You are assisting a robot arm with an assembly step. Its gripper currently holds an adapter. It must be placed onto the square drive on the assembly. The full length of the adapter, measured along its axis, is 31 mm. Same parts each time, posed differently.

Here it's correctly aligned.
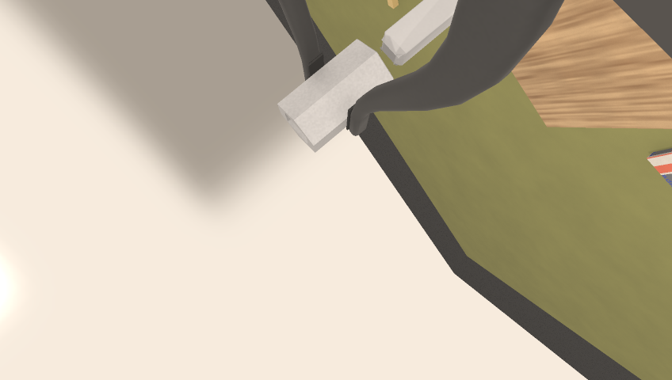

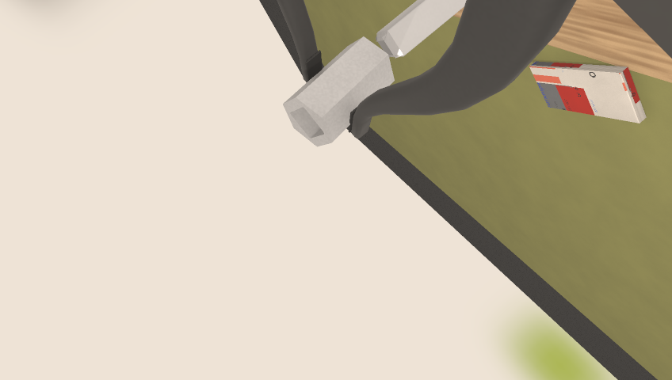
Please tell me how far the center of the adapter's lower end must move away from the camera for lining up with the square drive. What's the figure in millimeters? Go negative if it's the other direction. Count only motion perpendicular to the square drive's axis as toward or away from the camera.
-1
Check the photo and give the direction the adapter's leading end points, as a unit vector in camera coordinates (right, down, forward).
[0.64, -0.67, 0.38]

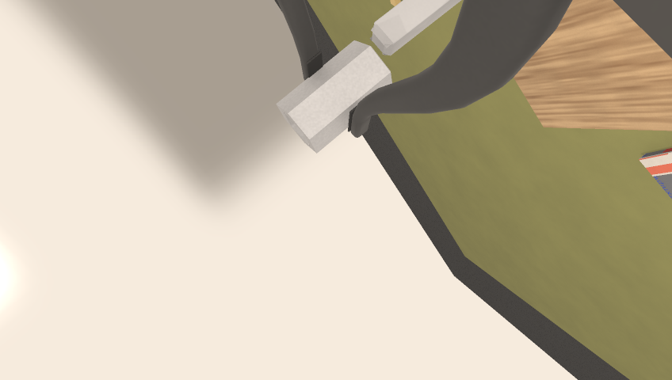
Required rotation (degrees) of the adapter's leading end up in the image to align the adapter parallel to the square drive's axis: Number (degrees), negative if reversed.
-1
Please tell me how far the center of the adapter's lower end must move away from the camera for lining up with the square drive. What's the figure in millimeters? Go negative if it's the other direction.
7
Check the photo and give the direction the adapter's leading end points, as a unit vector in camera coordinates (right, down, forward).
[0.76, -0.64, 0.09]

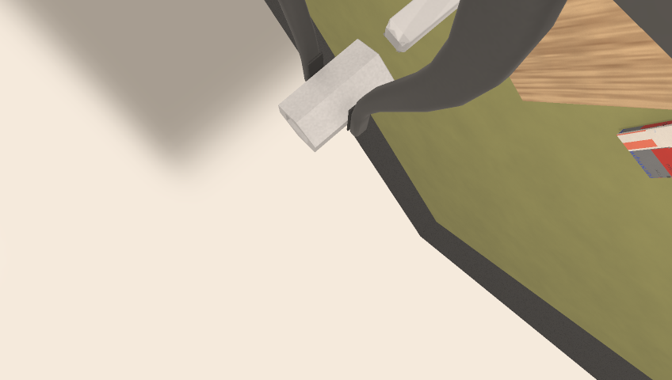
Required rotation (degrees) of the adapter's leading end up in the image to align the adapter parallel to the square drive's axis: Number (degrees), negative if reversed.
-1
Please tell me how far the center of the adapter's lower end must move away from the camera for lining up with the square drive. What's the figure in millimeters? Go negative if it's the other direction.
1
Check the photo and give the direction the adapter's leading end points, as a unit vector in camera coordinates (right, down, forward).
[0.75, -0.65, 0.09]

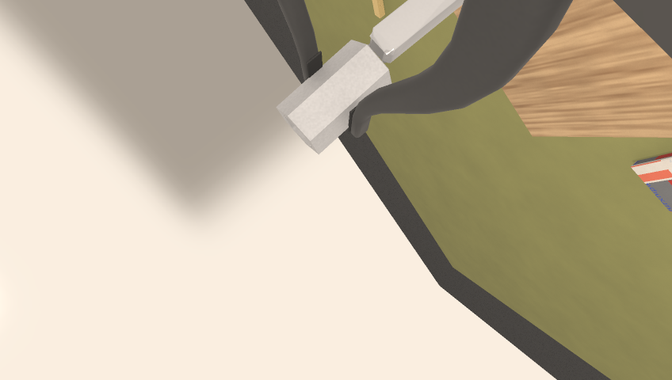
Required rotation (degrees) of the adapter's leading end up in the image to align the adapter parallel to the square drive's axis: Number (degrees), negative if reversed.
-3
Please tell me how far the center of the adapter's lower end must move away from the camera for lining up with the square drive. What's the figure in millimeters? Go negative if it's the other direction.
-2
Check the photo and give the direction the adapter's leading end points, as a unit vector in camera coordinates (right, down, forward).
[0.73, -0.68, 0.07]

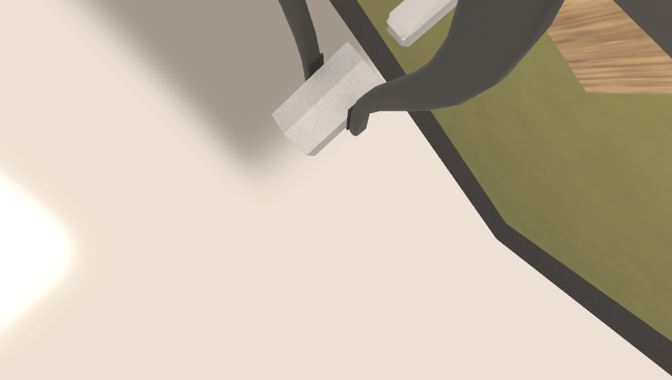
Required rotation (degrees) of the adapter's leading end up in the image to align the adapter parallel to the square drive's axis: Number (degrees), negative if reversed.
-2
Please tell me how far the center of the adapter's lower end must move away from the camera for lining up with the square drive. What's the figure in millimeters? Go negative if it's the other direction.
3
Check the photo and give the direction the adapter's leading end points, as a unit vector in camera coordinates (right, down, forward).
[0.73, -0.65, -0.20]

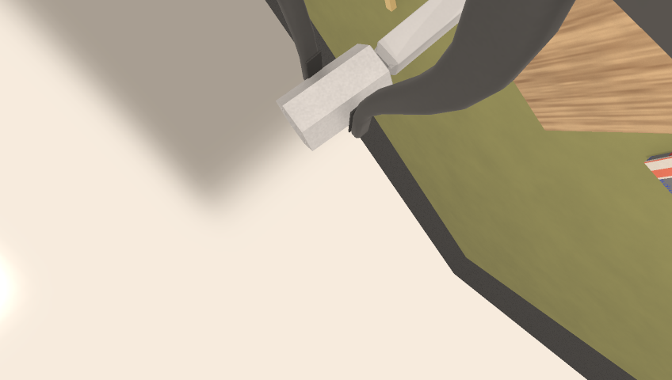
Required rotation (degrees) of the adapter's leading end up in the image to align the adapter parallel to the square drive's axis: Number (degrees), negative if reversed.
4
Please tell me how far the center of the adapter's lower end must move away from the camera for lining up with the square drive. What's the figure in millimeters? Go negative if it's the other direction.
0
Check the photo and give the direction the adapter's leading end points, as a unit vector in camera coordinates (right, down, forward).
[0.81, -0.58, 0.08]

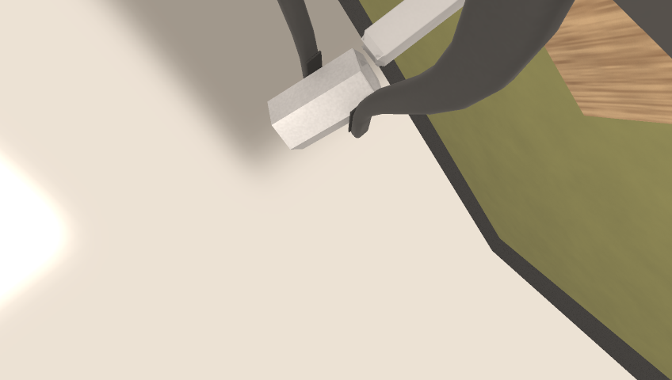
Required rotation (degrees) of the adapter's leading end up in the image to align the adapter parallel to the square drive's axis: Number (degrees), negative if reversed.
6
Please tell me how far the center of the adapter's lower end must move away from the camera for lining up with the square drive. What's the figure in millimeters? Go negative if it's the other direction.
-2
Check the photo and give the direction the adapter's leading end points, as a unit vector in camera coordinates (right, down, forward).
[0.83, -0.43, -0.35]
